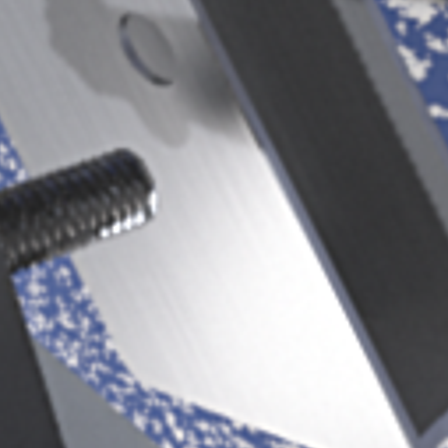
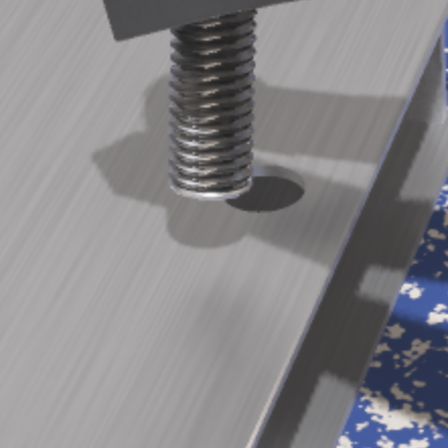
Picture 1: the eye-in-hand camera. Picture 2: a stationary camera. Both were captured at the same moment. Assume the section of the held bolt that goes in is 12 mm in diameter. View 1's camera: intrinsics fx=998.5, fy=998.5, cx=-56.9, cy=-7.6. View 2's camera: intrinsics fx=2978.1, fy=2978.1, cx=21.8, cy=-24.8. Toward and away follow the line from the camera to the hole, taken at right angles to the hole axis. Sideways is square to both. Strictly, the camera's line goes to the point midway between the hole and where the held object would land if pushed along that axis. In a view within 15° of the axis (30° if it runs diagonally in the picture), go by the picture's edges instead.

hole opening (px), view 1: [146, 49]
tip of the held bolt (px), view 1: [135, 185]
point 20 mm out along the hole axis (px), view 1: [43, 112]
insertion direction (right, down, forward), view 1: [0.82, -0.43, 0.39]
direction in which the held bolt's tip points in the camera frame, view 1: [0.89, -0.21, 0.40]
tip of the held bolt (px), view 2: [210, 185]
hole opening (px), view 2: [262, 188]
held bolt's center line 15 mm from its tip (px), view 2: [212, 84]
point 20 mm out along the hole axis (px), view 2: [254, 70]
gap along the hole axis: 11 mm
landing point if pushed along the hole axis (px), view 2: [215, 251]
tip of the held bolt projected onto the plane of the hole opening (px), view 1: [188, 149]

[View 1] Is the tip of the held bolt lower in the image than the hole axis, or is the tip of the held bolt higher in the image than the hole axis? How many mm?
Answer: 16 mm lower

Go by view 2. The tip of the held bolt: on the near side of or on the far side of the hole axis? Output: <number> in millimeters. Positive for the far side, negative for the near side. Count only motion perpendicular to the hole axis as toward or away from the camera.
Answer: -15

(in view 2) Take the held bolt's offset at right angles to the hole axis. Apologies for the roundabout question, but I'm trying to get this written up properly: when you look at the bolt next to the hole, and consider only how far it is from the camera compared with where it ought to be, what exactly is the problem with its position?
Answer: It's too close to the camera
